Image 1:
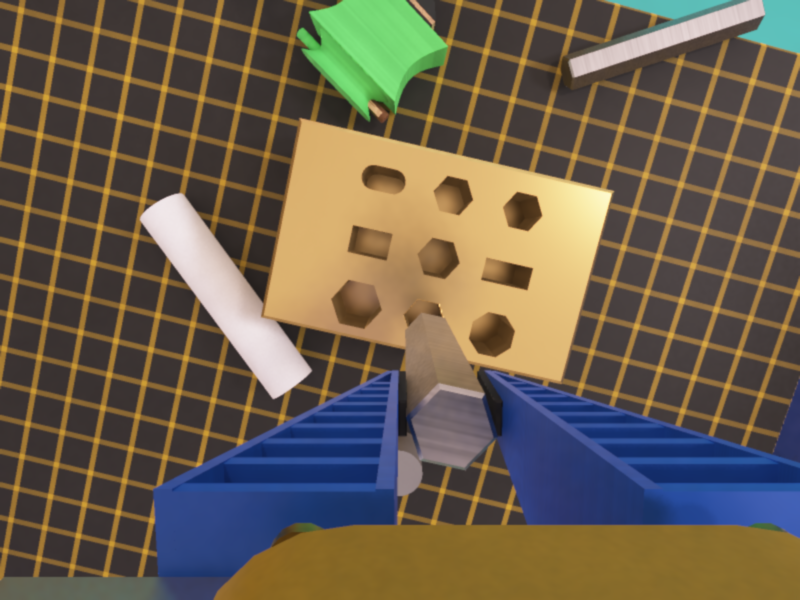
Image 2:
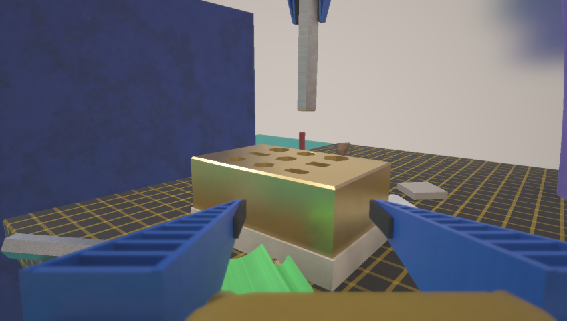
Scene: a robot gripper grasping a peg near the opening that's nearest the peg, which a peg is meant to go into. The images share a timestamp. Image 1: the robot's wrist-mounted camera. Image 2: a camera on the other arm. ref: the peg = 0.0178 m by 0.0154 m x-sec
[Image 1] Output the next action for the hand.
It's lined up and straight, so guide it straight in.
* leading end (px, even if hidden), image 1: (428, 334)
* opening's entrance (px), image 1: (424, 319)
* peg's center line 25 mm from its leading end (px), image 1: (431, 348)
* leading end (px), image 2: (306, 110)
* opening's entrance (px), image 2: (305, 153)
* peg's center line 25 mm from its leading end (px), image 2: (307, 80)
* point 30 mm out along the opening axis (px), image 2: (306, 119)
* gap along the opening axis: 37.6 mm
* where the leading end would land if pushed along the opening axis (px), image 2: (305, 153)
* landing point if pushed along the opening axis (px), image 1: (424, 319)
